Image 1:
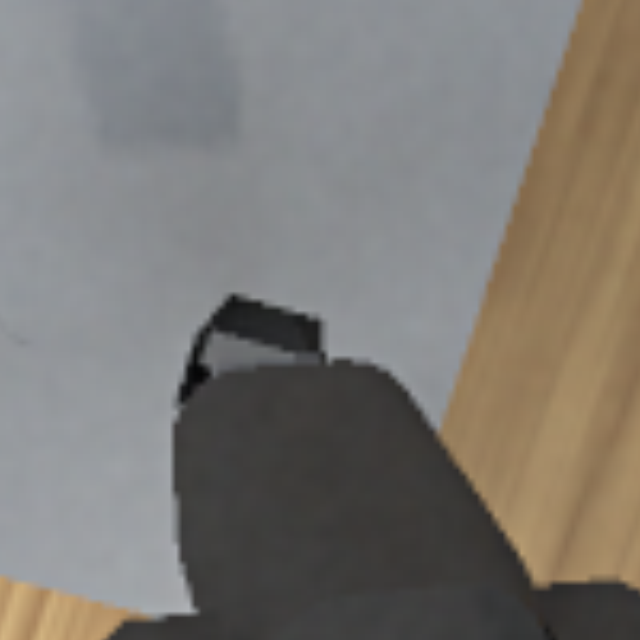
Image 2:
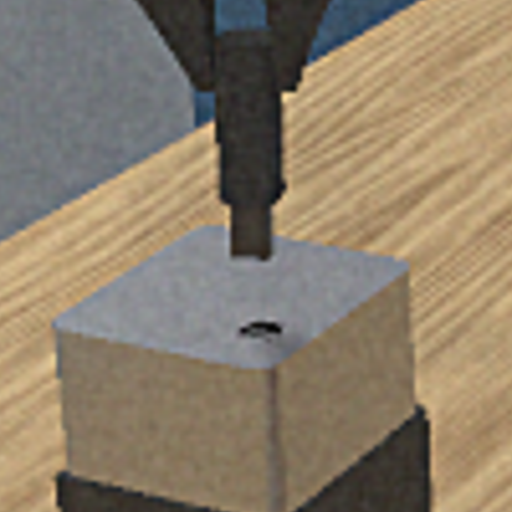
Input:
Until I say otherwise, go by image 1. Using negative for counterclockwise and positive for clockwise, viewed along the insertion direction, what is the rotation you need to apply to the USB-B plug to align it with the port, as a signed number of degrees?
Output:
+20°
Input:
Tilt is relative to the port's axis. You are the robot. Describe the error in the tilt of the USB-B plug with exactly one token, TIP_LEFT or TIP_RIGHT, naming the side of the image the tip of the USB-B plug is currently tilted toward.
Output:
TIP_LEFT
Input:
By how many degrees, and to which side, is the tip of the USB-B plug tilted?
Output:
2° to the left
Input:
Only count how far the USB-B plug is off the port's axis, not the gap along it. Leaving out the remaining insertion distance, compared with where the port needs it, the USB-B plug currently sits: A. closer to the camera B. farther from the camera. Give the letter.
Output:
A
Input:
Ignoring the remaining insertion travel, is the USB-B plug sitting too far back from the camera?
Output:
No.
